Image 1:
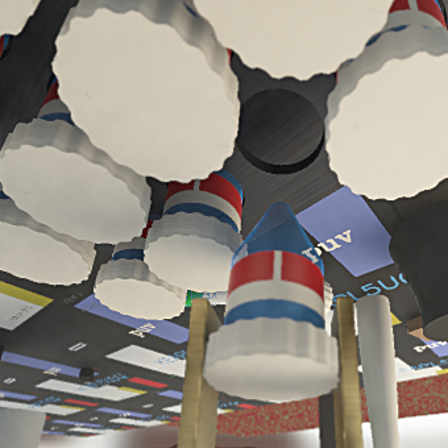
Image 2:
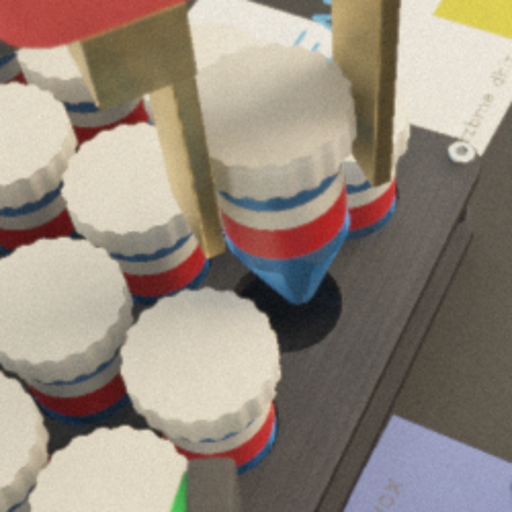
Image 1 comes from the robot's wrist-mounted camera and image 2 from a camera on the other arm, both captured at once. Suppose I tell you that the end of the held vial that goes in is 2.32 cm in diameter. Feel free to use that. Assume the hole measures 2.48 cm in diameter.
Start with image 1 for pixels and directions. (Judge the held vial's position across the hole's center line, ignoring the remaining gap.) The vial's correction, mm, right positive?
-0.7 mm
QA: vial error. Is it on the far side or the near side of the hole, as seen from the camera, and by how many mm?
Far side, 9.4 mm
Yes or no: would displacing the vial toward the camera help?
Yes
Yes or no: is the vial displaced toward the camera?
No
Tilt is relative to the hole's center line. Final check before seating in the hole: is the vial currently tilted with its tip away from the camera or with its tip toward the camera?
It is tilted with its tip 4° away from the camera.
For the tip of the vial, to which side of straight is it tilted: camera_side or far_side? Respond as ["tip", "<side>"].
["tip", "far_side"]
